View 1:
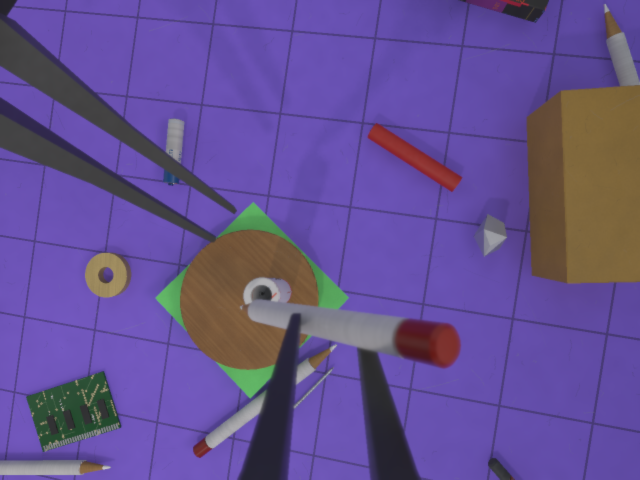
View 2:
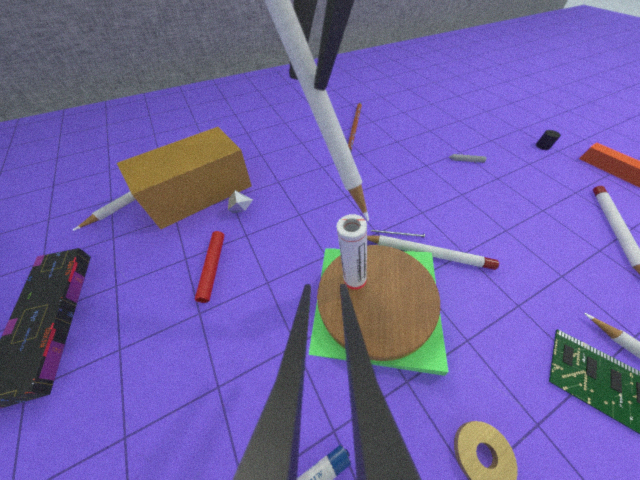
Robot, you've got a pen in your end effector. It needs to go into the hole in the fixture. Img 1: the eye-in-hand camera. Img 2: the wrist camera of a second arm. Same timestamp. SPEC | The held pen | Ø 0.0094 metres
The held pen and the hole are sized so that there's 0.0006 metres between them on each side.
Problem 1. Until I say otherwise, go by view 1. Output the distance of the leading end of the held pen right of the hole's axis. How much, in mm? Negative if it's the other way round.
-8
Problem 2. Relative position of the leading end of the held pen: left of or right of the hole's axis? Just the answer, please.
Left
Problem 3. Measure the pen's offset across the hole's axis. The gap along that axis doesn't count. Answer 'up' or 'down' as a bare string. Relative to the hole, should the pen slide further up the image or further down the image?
up
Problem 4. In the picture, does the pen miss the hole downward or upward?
It misses downward in the picture.
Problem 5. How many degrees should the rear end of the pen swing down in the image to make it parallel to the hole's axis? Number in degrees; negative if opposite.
-1
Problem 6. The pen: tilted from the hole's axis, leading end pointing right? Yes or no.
No
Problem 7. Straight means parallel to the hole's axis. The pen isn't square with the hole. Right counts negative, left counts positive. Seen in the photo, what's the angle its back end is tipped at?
-32°
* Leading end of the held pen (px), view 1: (240, 307)
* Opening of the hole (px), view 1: (261, 295)
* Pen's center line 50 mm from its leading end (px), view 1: (288, 316)
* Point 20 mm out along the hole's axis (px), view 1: (254, 297)
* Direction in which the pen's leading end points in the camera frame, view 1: [-0.52, 0.07, 0.85]
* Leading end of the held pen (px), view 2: (368, 220)
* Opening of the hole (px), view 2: (351, 225)
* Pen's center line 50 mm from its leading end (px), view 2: (331, 131)
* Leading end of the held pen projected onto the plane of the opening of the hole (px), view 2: (368, 228)
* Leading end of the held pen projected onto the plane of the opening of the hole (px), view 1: (243, 306)
